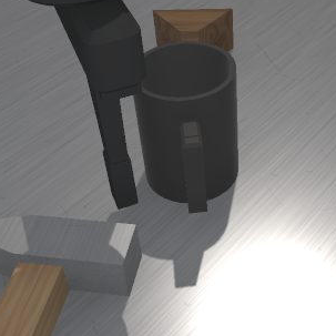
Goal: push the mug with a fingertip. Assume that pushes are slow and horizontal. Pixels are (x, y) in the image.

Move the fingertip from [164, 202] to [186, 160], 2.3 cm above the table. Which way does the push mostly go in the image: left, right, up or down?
up

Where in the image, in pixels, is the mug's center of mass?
[189, 134]

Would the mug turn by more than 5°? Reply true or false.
false
